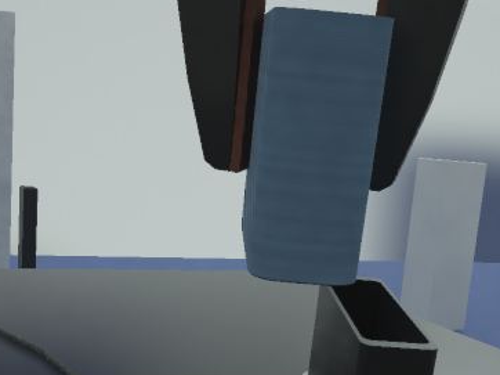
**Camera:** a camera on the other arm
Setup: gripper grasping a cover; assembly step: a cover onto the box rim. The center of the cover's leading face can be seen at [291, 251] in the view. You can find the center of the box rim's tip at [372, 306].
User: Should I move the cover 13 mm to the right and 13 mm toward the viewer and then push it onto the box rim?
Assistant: Not yet. Roll the cover 2° anticlockwise, as seen from its back end. Then make that move, and guide it straight on.
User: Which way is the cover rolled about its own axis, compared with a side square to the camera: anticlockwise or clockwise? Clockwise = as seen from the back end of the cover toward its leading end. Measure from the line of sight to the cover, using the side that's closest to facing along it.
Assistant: anticlockwise
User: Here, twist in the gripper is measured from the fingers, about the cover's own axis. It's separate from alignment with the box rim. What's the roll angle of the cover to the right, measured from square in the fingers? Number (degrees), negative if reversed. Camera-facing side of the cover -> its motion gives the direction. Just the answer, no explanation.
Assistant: 17
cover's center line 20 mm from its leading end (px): [308, 116]
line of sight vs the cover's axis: 77°
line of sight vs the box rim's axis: 74°
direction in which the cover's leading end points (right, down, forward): [-0.09, 0.95, 0.31]
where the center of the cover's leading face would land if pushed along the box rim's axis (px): [289, 273]
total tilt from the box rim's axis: 0°
